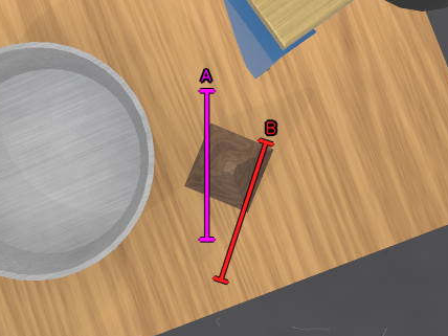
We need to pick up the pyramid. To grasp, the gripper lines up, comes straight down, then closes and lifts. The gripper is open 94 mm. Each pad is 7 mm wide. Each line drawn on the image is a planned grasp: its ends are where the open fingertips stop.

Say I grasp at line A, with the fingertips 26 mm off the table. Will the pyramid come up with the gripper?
No.
